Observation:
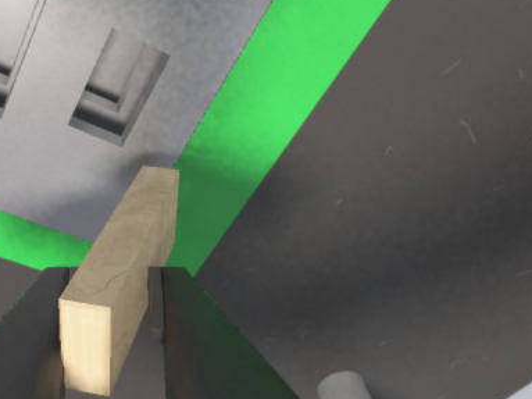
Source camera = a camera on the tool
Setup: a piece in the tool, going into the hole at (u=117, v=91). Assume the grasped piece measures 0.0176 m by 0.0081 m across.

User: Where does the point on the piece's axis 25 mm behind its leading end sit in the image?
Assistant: (132, 257)
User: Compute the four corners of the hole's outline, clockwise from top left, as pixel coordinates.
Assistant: (112, 27), (171, 55), (122, 147), (67, 125)
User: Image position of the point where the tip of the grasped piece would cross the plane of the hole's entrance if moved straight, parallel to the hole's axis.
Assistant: (154, 177)
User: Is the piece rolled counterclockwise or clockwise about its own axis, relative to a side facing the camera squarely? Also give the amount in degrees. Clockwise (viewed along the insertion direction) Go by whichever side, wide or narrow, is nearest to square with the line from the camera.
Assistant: 21.6° counterclockwise
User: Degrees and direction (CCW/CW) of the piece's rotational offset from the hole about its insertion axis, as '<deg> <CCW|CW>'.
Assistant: 25.8 CCW
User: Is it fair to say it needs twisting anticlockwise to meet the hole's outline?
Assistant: No
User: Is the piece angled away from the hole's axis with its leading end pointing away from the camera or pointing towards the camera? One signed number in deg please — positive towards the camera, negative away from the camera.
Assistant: -11.1
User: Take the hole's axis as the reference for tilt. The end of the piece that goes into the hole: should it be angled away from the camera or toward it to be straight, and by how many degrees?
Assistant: Toward the camera, 11.1°
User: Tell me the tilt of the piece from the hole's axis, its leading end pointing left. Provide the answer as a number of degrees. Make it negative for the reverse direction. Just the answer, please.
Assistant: -16.9
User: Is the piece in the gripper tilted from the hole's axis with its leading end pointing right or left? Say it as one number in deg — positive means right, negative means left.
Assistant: 16.9
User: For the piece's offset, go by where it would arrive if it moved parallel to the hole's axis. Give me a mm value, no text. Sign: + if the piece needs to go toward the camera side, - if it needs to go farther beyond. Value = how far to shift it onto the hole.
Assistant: 22.5
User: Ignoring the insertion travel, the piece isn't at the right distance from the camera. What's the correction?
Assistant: Bring it closer to the camera.
